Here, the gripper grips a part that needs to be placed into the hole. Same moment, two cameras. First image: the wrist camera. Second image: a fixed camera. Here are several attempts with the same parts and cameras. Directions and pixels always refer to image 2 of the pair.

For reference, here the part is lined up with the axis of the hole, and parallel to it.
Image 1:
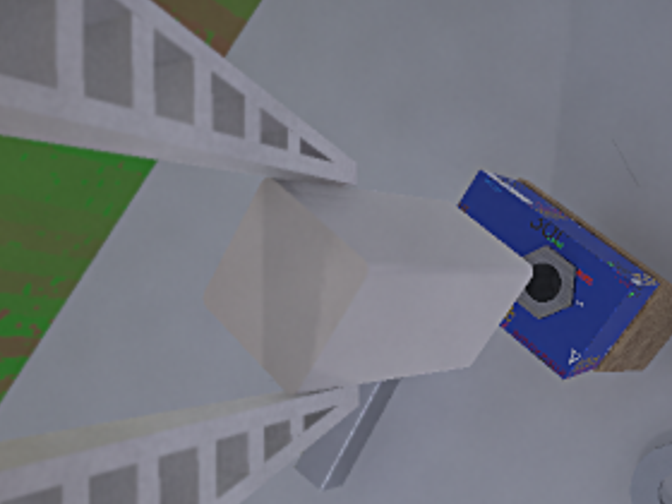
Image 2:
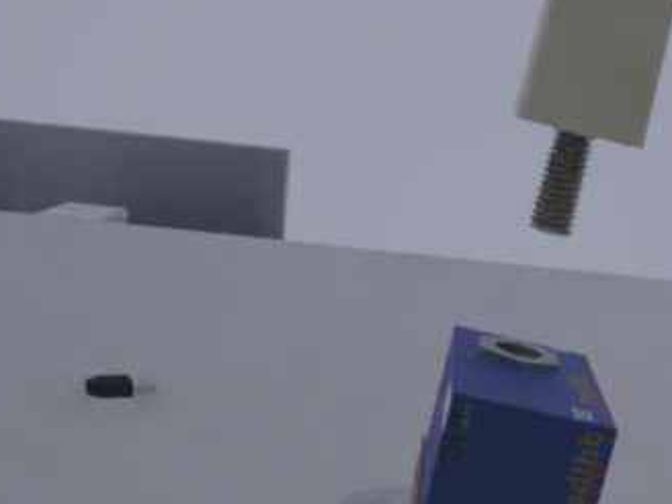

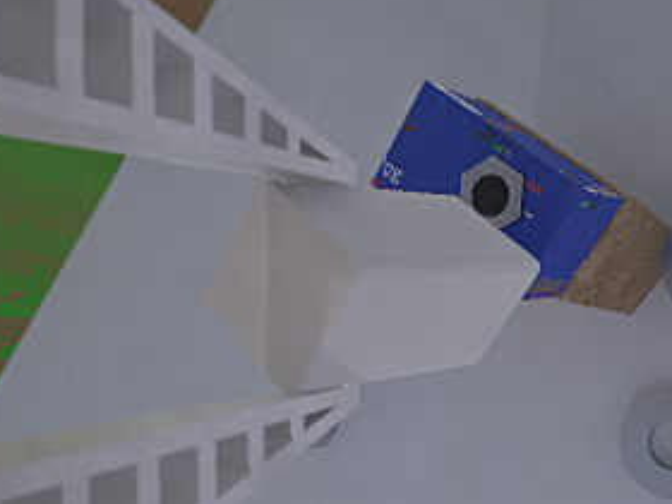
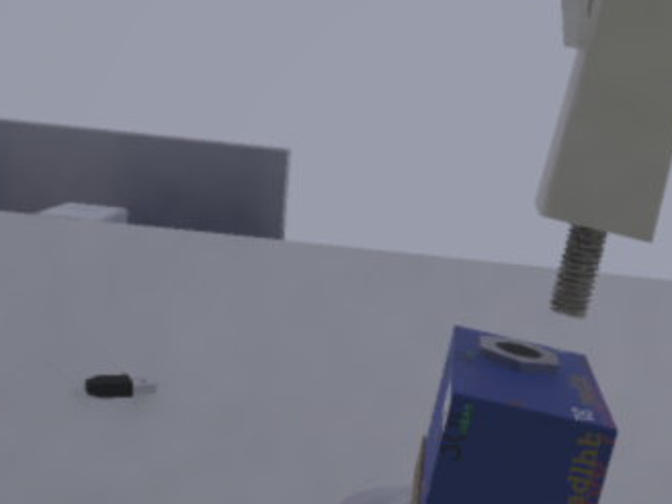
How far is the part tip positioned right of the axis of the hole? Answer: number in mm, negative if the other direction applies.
8.7

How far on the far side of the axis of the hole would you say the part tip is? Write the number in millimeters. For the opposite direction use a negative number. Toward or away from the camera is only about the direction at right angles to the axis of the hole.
20.9

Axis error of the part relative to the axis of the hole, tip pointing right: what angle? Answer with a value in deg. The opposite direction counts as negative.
0

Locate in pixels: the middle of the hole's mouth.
(518, 349)

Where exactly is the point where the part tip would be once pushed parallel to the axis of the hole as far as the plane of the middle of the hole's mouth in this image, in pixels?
(560, 339)

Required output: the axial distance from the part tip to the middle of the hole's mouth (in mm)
7.0 mm

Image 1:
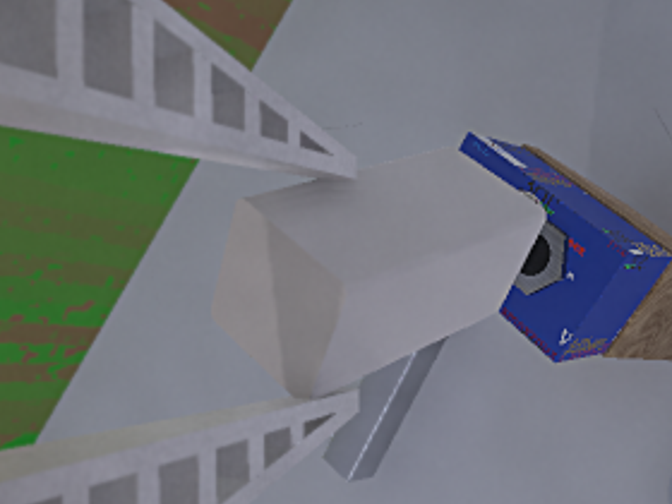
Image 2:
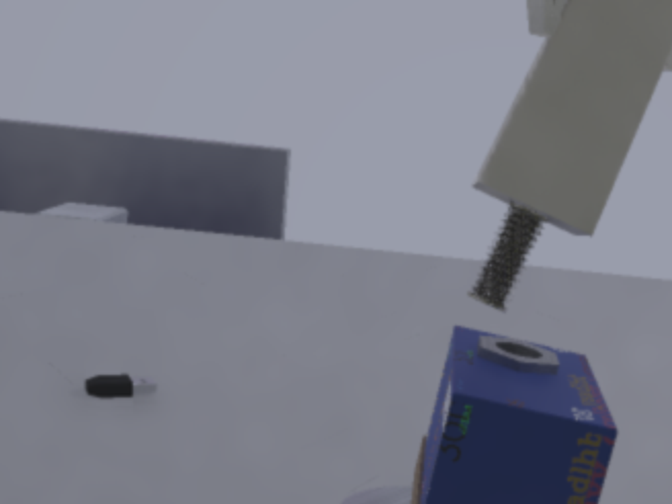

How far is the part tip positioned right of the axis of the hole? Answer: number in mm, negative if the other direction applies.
-9.6

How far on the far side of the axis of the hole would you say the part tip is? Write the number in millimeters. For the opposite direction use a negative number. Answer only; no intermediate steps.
-3.5

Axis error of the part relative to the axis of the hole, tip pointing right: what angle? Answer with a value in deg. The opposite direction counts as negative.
-11

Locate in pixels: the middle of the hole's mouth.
(518, 349)

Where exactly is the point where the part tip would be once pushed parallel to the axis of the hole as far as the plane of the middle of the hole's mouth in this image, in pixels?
(476, 342)

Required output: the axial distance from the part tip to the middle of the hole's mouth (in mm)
9.0 mm

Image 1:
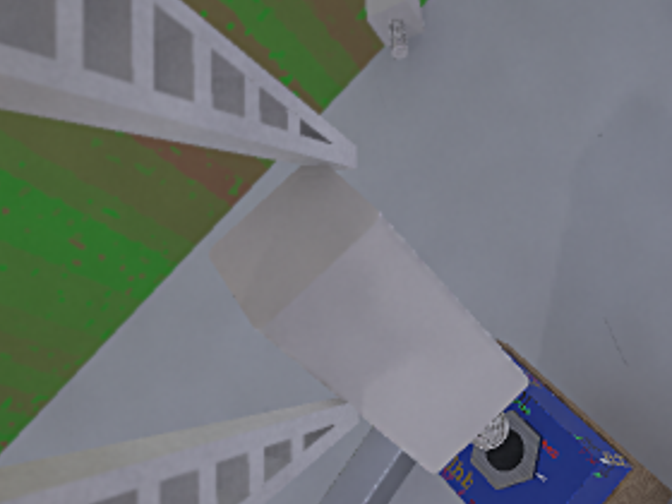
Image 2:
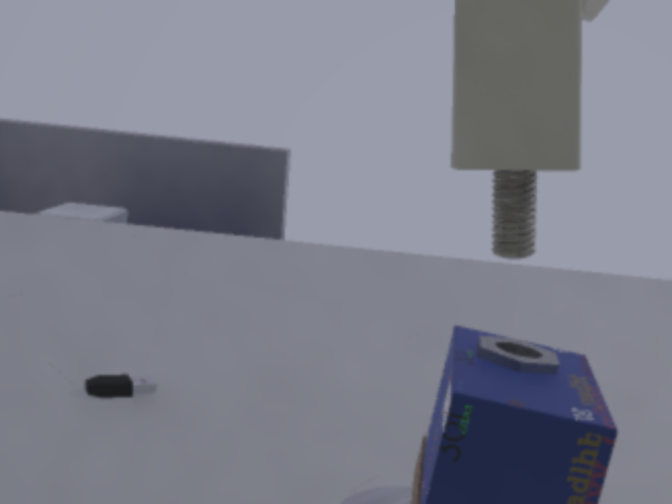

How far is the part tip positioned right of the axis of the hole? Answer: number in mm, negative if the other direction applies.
-6.5

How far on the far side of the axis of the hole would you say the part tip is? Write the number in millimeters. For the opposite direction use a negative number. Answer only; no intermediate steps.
1.4

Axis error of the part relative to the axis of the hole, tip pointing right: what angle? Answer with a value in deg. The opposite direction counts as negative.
12

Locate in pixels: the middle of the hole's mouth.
(518, 349)

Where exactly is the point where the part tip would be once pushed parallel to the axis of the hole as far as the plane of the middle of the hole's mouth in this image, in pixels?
(491, 341)

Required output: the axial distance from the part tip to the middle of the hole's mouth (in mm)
20.9 mm
